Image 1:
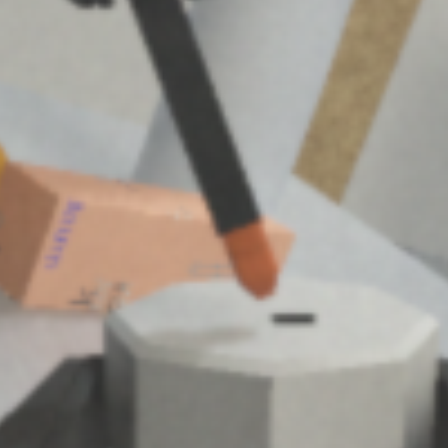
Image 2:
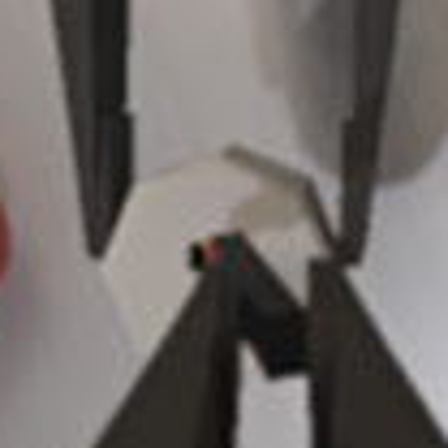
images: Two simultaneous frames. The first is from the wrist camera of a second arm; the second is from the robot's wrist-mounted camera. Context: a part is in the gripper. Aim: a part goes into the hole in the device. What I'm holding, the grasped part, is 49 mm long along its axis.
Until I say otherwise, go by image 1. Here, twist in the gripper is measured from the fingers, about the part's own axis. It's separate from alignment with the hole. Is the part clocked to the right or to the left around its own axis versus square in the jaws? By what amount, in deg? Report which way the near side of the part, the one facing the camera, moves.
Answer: Unclear from this view: probably between 14° left and 22° right. A closer look or another angle would help.

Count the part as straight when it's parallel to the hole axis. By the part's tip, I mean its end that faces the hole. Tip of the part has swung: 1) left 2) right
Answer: 2

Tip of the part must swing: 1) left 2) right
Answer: 1

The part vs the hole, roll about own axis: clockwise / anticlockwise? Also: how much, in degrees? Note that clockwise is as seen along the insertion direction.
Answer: Can't tell exactly from this view: probably between 3° clockwise and 33° anticlockwise. A closer look or another angle would help.

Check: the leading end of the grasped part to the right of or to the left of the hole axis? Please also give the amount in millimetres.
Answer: 3 mm left

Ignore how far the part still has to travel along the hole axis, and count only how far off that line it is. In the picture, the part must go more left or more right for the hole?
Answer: More right

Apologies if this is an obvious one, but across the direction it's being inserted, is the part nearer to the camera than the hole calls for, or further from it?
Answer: nearer

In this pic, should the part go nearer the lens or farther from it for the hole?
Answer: Farther
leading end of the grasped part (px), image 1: (266, 296)
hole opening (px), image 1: (293, 318)
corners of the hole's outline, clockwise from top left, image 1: (270, 312), (315, 312), (317, 325), (270, 324)
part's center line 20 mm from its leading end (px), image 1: (204, 131)
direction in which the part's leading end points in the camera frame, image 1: [0.33, 0.93, 0.17]
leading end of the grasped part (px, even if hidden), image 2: (217, 244)
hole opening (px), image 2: (202, 257)
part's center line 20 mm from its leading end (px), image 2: (240, 278)
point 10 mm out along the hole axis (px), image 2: (189, 273)
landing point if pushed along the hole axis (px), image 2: (222, 239)
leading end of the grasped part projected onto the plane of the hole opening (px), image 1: (265, 326)
